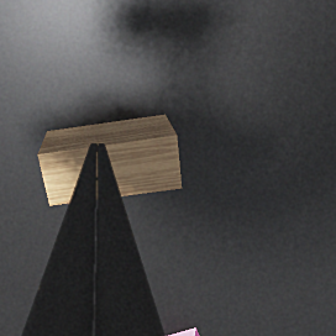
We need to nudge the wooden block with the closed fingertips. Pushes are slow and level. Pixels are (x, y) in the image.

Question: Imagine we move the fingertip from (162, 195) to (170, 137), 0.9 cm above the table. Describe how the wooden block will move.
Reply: It slides, and turns counterclockwise by about 30° (seen from above).
